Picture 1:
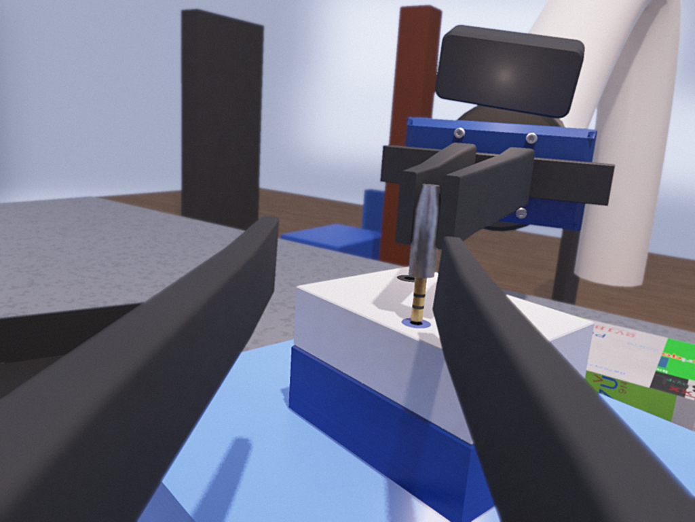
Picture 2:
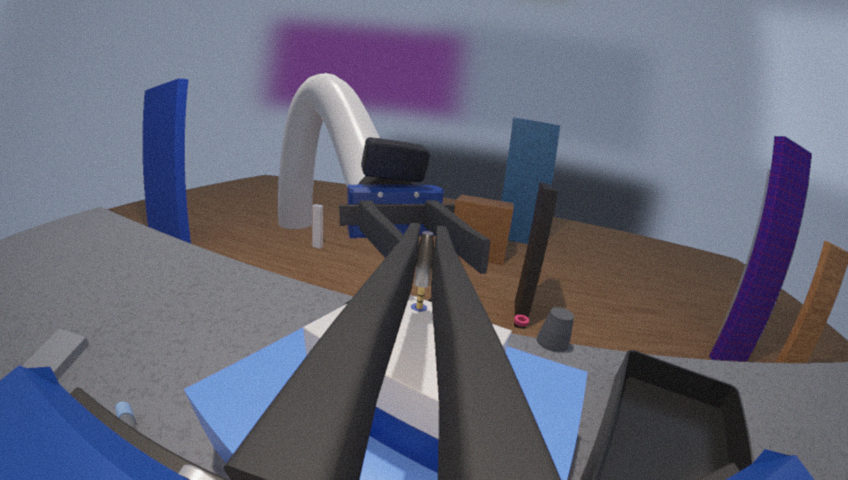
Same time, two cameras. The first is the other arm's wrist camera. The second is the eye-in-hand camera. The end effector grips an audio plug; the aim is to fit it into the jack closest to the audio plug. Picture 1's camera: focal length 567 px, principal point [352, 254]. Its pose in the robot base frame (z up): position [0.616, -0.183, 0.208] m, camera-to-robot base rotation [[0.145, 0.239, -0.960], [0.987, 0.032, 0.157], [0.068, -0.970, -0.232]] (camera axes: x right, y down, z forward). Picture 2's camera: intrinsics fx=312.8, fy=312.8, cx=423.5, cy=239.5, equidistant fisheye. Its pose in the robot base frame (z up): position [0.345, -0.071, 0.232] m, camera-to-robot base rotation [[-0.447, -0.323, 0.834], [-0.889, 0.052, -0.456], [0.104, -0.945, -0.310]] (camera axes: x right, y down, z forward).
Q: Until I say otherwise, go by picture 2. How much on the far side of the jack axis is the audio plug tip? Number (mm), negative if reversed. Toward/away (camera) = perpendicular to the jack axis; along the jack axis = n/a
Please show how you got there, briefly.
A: Picture 2: bottom at [419, 308], jack at [418, 307]
Picture 1: bottom at [416, 321], jack at [416, 323]
Let g be the gap along the axis, d the offset away from picture 2's camera, and s the offset to the right in picture 2
s ≈ 0.2 mm
In picture 2 it looks -0.4 mm out along the axis: 0.86 g + 0.51 d = -0.4
In picture 1 it looks 0.6 mm out along the axis: 0.94 g - 0.33 d + 0.07 s = 0.6
Solving: g = 0.2 mm, d = -1.2 mm
Answer: -1.2

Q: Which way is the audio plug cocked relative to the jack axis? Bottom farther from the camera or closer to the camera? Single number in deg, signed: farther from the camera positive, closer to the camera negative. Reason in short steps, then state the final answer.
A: Bottom at [419, 308]
30 mm back along its center line: [425, 253]
If it were straight, that would be at [425, 252]
The difference has a component of 0.5 px closer to the camera
At about 0.75 px/mm, that's 0.5 / 0.75 = 0.7 mm
Its tail end leans asin(0.7 / 30) = 1° that way, so its bottom points farther from the camera
Answer: +1
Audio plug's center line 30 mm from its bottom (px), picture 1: [427, 219]
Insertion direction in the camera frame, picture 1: [-0.07, 0.97, 0.23]
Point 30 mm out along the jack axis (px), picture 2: [425, 252]
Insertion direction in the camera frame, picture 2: [-0.10, 0.95, 0.31]
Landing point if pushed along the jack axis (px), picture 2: [419, 308]
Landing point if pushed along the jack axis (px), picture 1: [416, 321]

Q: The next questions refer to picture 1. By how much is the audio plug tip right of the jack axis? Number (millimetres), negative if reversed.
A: 0.0
